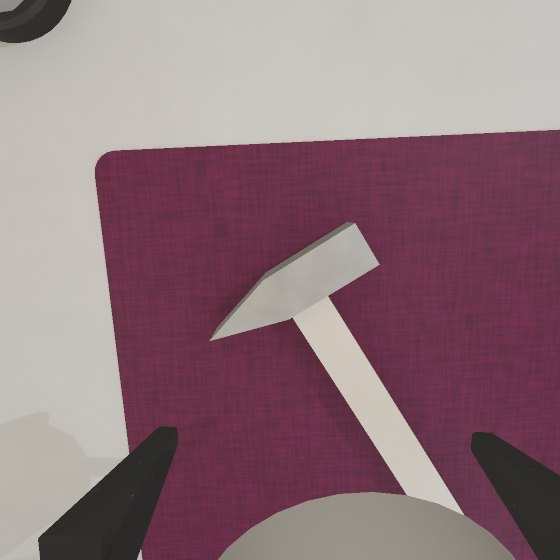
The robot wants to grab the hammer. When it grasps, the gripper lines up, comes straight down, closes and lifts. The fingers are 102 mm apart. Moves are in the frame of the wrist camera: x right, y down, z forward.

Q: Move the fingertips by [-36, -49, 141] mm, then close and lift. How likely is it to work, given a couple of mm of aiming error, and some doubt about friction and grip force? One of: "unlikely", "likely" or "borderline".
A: unlikely

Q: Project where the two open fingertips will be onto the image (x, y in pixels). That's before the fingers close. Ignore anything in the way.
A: [180, 287] and [322, 289]

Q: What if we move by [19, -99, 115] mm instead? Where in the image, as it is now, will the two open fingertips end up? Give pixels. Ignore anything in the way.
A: [254, 211] and [411, 213]

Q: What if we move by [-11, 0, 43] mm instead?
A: [179, 397] and [401, 401]
